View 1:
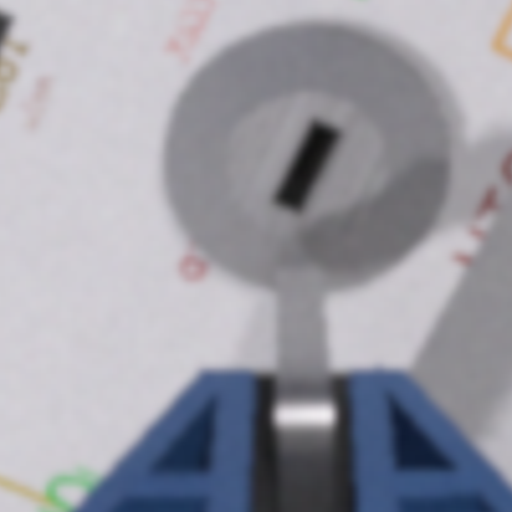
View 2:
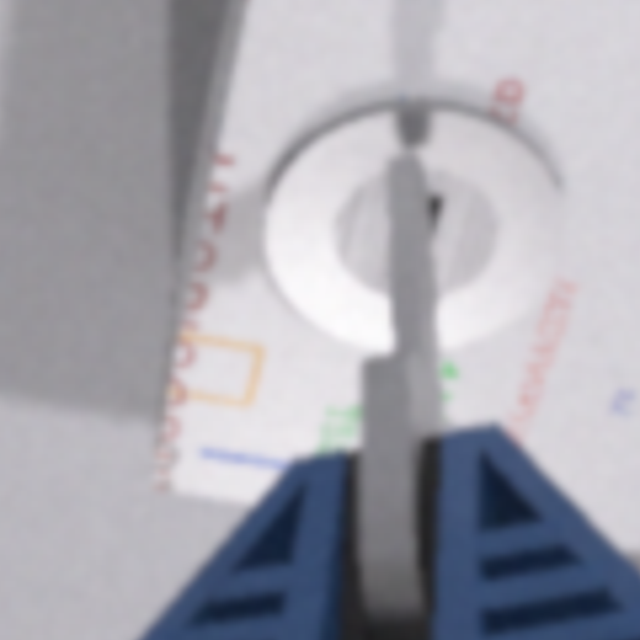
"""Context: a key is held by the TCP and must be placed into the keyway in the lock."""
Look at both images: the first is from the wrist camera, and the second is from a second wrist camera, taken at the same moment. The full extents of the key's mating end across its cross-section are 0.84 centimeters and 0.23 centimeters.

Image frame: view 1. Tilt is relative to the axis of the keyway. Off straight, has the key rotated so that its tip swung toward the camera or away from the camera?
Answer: Away from the camera

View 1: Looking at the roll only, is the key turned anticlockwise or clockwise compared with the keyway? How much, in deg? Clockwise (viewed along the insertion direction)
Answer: 25° anticlockwise

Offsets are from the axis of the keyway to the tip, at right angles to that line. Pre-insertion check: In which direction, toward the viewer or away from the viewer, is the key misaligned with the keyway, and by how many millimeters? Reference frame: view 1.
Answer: Away from the viewer, 8 mm

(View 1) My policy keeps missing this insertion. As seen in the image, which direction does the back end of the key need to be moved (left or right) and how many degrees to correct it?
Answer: Left, 2 degrees

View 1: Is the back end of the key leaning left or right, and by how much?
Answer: Right, 2°
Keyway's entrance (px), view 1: [306, 166]
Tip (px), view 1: [292, 258]
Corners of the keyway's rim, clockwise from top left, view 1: [313, 116], [344, 130], [300, 215], [270, 202]
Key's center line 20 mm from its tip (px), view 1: [296, 346]
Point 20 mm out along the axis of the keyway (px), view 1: [304, 264]
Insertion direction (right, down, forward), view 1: [0.01, -0.19, 0.98]
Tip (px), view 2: [410, 170]
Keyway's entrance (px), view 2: [416, 235]
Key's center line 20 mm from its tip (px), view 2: [417, 341]
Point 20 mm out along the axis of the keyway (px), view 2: [426, 387]
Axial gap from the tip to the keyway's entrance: 2 mm
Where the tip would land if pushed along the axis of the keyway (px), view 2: [409, 156]
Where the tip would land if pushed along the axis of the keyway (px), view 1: [292, 248]

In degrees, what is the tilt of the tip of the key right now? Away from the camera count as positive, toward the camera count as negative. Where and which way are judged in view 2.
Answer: -5°
